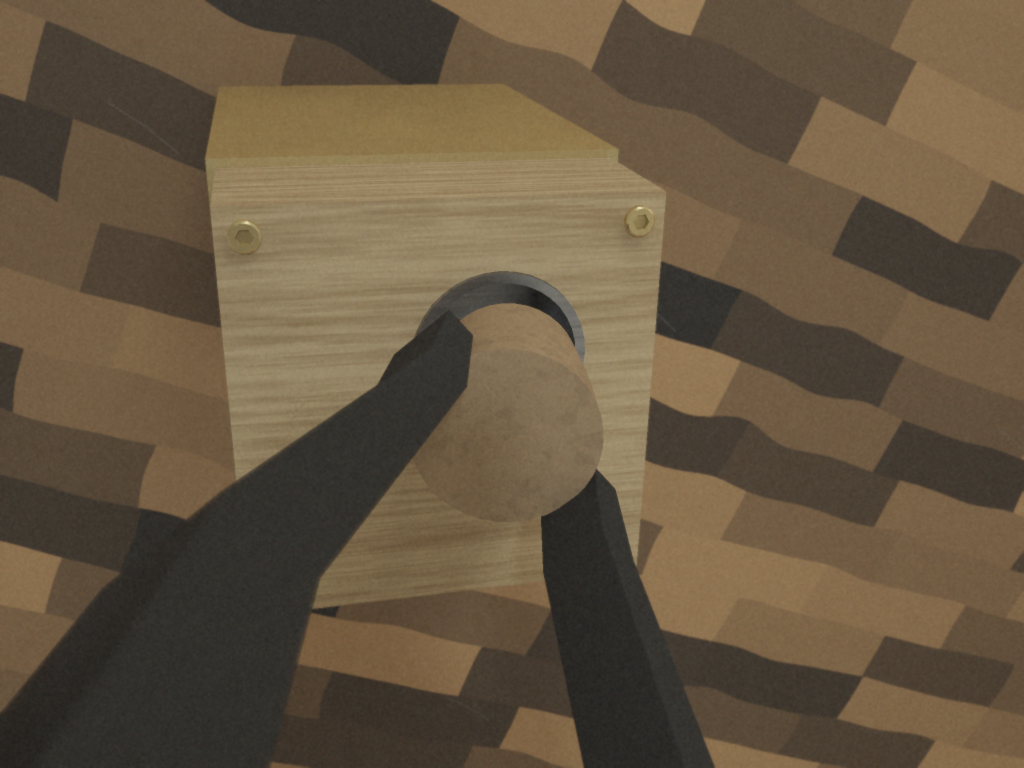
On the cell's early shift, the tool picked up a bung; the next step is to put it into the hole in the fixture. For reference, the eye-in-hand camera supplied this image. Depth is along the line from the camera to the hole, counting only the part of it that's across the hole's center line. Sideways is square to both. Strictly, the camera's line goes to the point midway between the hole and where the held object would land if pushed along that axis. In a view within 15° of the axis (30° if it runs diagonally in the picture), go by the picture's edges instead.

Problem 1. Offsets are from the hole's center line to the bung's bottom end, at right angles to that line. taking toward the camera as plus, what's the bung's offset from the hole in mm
+1.1 mm

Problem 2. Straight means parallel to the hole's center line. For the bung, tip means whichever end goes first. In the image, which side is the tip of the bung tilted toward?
Right

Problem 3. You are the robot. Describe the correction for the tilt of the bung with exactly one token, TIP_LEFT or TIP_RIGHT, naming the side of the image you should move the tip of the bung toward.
TIP_LEFT
